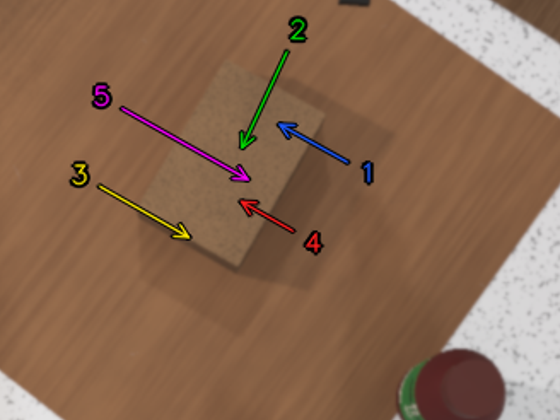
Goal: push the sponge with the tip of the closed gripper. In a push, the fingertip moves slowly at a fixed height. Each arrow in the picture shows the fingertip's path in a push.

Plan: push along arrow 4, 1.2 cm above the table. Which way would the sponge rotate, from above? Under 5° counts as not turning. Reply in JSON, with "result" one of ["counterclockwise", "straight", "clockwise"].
{"result": "clockwise"}
